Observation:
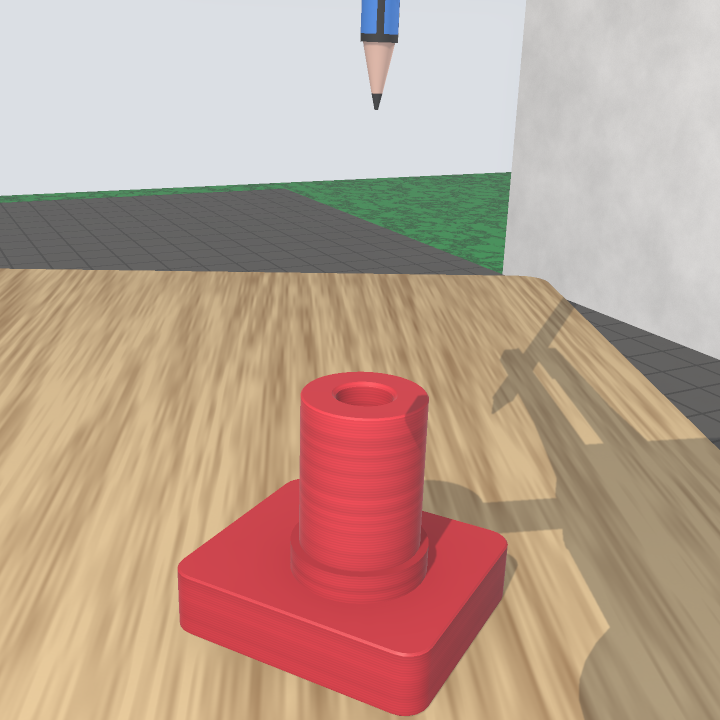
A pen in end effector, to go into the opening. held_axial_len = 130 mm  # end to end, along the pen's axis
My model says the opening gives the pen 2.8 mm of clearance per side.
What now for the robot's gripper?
It's lined up and straight, so guide it straight in.
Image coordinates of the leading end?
(376, 109)
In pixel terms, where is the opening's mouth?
(364, 393)
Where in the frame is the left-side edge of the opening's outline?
(335, 392)
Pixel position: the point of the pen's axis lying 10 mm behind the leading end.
(378, 57)
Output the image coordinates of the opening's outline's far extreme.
(365, 383)
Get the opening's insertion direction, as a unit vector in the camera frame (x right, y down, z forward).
[-0.03, 0.94, 0.34]
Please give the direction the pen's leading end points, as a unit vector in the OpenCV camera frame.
[-0.04, 0.94, 0.34]
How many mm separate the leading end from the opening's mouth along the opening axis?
61.2 mm
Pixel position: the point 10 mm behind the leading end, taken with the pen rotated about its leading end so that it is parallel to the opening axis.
(378, 57)
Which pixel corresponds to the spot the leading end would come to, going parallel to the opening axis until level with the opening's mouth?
(366, 390)
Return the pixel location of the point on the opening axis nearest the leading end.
(374, 110)
